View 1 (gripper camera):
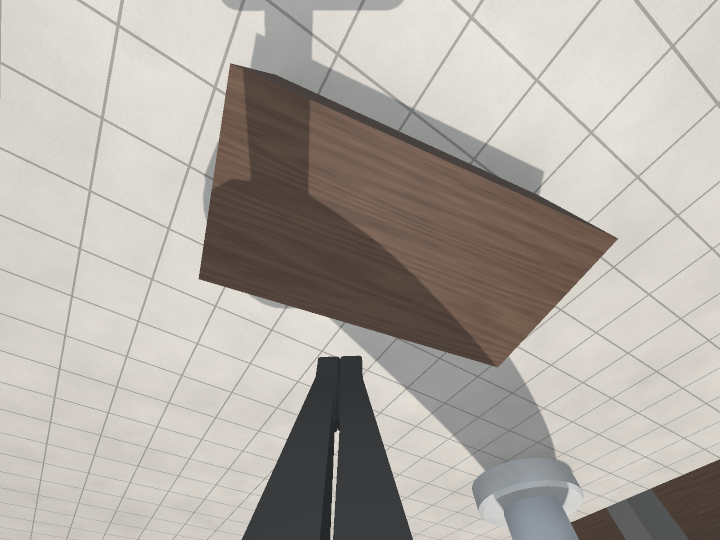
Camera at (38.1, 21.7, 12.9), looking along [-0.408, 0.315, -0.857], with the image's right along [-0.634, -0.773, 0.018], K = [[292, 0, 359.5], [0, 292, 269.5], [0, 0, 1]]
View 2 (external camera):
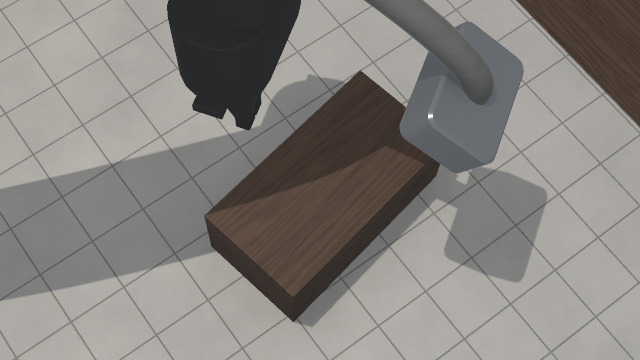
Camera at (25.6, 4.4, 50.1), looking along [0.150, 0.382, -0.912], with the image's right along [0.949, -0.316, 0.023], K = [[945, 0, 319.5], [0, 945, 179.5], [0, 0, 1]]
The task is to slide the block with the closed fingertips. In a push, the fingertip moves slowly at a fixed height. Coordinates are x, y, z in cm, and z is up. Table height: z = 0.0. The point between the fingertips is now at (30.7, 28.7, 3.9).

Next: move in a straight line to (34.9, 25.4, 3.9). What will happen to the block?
It slides, and turns clockwise by about 25° (seen from above).

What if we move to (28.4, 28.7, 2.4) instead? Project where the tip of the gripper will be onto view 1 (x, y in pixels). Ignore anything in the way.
(370, 361)
